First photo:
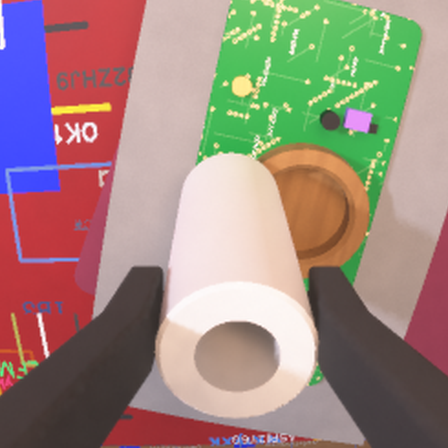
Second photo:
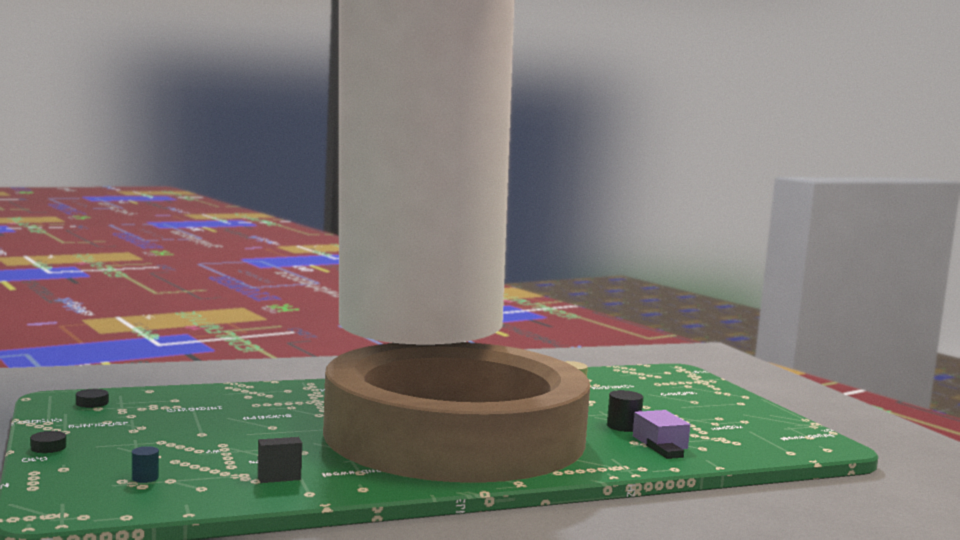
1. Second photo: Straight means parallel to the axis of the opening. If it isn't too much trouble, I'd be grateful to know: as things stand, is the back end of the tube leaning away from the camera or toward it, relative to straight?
Toward

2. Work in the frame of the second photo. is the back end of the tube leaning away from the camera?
no

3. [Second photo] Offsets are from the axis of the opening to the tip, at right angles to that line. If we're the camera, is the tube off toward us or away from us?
away from us

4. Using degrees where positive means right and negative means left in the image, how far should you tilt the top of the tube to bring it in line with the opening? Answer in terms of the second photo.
1.7°

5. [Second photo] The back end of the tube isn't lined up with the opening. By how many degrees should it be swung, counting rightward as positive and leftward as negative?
+1.7°

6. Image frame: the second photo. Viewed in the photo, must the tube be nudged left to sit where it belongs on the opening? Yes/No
No
